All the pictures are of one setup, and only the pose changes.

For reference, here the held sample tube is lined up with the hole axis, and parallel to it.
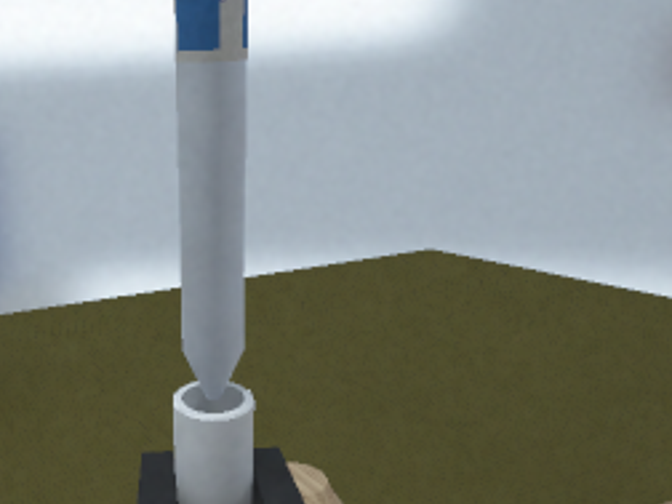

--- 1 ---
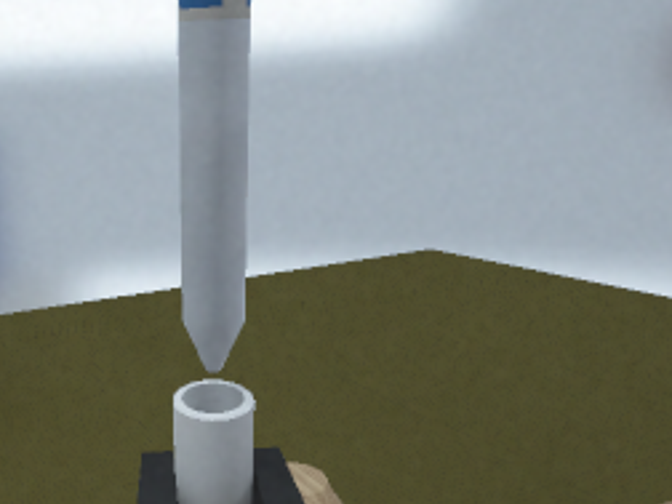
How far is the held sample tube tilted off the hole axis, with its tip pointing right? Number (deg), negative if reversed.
0
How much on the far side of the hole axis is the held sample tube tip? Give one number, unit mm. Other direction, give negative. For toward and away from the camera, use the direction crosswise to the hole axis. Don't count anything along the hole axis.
-0.1
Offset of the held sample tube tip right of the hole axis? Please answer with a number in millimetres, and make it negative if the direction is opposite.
0.1
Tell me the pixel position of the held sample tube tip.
(213, 369)
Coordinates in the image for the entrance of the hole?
(213, 397)
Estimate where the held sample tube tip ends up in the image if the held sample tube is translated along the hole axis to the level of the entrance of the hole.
(213, 397)

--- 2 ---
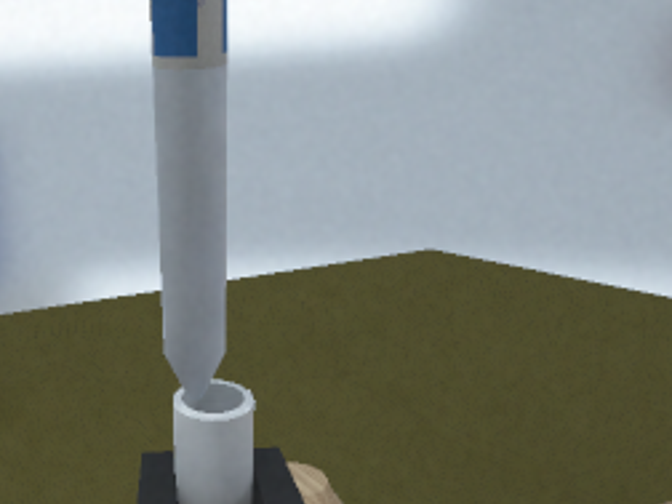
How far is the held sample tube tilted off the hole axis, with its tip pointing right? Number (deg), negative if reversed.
0
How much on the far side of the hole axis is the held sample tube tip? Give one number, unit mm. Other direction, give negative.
0.0
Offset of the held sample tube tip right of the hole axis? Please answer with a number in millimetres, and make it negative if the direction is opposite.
-2.9
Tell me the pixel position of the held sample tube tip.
(195, 396)
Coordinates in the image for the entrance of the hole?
(213, 397)
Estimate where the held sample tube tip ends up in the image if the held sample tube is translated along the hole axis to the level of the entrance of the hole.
(195, 397)

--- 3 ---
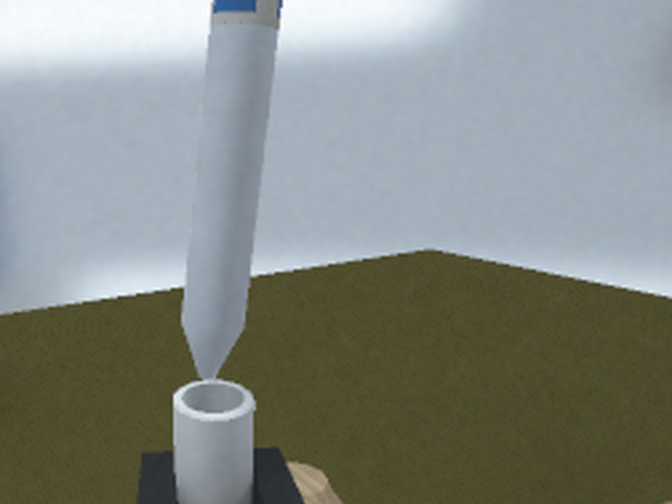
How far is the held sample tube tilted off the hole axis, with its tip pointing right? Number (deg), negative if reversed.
-6
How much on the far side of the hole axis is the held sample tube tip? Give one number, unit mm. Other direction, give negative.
-2.1
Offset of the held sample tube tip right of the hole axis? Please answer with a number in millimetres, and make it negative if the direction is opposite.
-1.0
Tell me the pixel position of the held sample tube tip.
(206, 377)
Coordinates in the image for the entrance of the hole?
(213, 397)
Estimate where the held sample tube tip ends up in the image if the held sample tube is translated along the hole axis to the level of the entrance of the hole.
(207, 403)

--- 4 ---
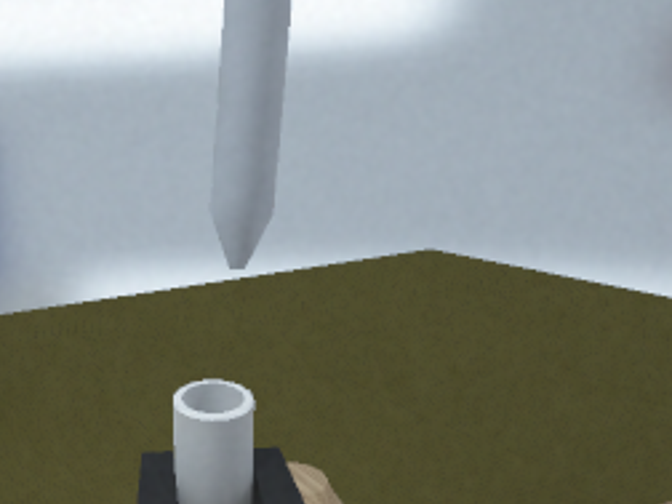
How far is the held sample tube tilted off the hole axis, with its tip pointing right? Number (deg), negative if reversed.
-4
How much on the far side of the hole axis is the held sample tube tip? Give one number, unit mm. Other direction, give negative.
2.9
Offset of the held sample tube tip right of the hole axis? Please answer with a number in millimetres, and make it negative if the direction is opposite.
3.8
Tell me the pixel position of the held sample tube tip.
(236, 268)
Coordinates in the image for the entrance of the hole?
(213, 397)
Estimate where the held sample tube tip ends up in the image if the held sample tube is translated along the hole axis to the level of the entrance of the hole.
(236, 389)

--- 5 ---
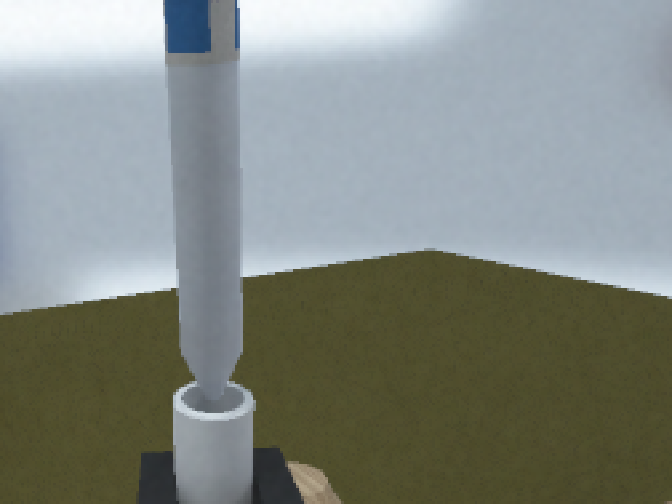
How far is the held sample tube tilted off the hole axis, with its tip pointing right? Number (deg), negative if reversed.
1
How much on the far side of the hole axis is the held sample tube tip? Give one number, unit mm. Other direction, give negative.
-0.1
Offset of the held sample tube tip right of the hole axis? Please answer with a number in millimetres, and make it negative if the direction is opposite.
0.0
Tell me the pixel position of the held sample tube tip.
(212, 396)
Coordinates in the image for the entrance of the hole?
(213, 397)
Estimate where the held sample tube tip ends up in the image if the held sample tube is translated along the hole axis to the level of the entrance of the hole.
(212, 397)
